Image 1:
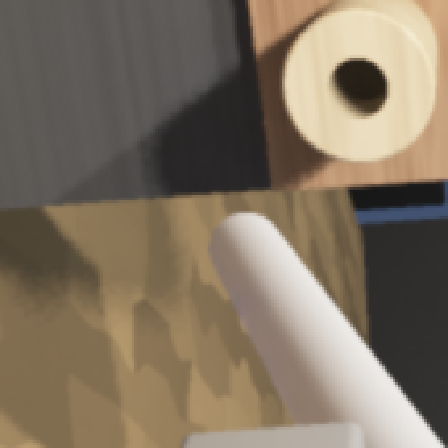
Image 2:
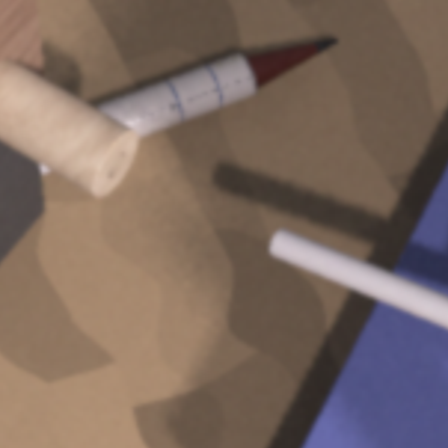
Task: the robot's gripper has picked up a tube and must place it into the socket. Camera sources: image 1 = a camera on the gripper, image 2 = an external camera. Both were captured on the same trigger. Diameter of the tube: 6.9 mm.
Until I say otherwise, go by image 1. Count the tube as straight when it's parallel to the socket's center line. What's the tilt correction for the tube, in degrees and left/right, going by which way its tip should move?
15.8° right
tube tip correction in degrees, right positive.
15.8
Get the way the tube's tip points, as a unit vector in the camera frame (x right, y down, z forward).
[-0.32, -0.30, 0.90]
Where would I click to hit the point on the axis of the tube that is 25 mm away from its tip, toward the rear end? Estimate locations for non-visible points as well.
(289, 317)
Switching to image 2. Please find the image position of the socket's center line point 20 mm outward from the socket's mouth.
(184, 204)
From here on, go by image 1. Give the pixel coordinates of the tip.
(245, 248)
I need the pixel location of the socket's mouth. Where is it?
(358, 88)
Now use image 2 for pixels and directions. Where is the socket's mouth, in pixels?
(116, 164)
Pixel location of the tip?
(278, 242)
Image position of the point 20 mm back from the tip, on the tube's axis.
(347, 270)
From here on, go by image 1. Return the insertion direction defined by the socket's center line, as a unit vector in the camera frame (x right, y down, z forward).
[-0.05, -0.33, 0.94]
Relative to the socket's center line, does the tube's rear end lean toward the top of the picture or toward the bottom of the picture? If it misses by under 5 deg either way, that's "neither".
neither
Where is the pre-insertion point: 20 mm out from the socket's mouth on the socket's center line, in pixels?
(347, 114)
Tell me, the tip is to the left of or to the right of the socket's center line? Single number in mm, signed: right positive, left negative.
-8.7
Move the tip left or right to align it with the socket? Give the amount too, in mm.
8.7 mm right
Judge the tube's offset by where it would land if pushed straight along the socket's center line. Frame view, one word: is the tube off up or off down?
down
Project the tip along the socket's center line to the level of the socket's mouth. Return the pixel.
(291, 164)
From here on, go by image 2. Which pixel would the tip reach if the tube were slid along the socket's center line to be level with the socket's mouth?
(138, 160)
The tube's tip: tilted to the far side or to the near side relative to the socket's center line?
Far side
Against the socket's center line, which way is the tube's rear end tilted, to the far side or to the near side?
Near side
